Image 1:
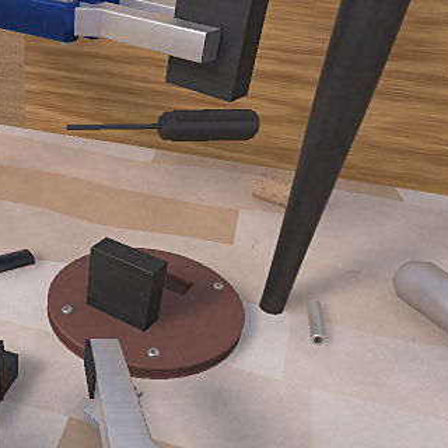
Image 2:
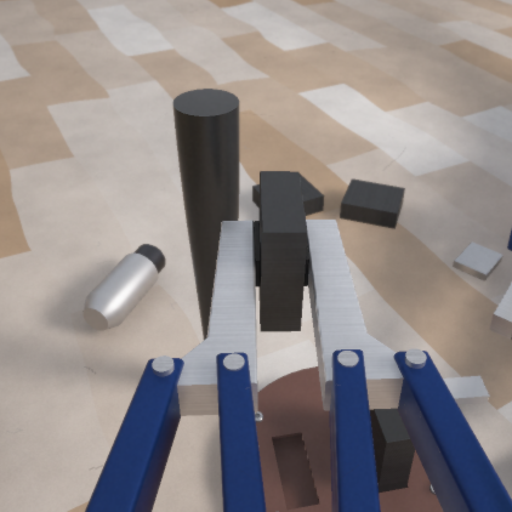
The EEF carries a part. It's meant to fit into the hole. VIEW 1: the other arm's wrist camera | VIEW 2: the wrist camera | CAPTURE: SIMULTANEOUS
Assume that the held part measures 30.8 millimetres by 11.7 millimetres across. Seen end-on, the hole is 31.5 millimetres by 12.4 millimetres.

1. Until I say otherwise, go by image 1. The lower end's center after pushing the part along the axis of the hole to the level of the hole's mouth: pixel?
(171, 272)

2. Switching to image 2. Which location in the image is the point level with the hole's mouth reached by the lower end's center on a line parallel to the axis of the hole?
(275, 467)

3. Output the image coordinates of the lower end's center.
(278, 296)

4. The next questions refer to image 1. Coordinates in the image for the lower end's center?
(205, 88)

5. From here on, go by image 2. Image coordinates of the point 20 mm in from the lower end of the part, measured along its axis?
(280, 243)

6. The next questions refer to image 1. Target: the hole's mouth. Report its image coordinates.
(159, 277)

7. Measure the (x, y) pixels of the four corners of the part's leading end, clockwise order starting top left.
(165, 82), (182, 76), (247, 95), (230, 102)

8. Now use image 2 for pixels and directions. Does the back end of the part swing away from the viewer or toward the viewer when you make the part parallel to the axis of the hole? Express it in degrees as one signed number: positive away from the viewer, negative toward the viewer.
0

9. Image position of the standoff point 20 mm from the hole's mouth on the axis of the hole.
(296, 436)

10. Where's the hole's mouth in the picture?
(294, 468)

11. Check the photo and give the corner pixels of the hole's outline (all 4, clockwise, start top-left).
(271, 437), (301, 432), (320, 503), (287, 510)

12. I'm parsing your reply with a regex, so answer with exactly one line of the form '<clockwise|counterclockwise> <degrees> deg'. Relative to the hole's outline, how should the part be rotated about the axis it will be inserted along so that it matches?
counterclockwise 8 deg

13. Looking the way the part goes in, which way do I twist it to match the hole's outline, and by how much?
Counterclockwise, 8°

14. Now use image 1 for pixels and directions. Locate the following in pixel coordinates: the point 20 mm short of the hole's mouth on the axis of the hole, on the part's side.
(165, 242)

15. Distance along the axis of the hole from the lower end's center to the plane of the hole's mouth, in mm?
87.5 mm

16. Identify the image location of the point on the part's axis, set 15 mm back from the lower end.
(212, 47)
